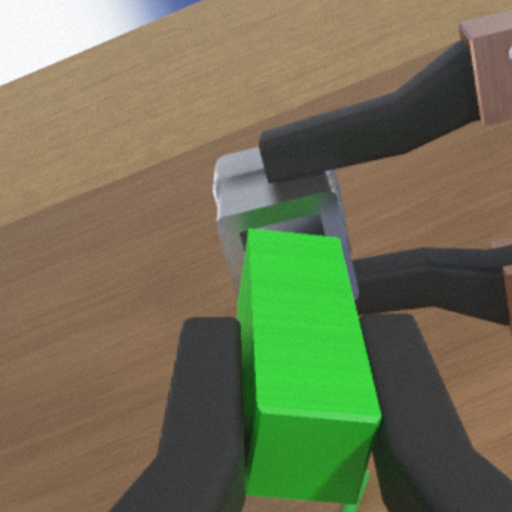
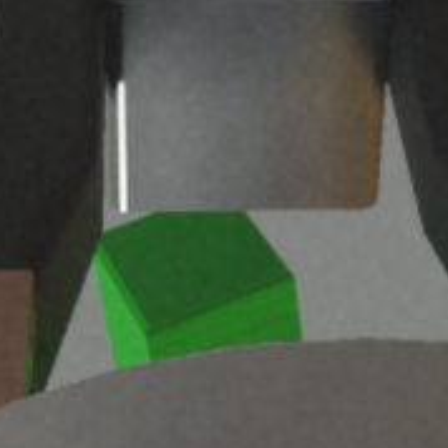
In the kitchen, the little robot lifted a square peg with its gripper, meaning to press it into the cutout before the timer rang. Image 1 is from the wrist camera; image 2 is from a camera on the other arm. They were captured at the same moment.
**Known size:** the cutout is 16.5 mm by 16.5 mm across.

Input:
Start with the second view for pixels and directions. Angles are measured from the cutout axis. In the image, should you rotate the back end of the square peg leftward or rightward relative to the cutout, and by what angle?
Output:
Leftward, 7°
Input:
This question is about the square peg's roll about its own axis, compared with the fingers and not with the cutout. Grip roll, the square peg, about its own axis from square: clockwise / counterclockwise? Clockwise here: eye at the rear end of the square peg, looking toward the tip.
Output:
clockwise
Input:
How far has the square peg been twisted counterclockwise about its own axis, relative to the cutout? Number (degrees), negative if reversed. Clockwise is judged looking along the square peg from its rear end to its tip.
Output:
-22
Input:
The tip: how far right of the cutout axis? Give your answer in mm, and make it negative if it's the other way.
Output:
-4.6
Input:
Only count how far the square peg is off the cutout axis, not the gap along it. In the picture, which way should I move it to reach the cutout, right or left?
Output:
right
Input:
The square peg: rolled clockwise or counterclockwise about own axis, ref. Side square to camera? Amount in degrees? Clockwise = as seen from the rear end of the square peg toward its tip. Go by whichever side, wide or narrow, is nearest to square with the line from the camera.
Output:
clockwise, 17°
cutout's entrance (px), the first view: x=288, y=259
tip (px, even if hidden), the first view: x=286, y=270
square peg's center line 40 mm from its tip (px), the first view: x=303, y=414
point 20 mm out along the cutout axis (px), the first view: x=294, y=303
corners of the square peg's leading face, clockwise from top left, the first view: x=251, y=230, x=334, y=238, x=319, y=307, x=241, y=300
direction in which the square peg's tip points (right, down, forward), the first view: [0.00, -0.52, 0.85]
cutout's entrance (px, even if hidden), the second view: x=235, y=129
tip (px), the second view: x=187, y=252
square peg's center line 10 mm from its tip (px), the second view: x=199, y=323
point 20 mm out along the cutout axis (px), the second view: x=231, y=286
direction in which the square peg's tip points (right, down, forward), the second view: [-0.15, -0.88, -0.45]
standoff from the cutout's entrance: 15.5 mm
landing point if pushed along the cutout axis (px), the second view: x=188, y=129
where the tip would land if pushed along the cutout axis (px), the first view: x=283, y=239
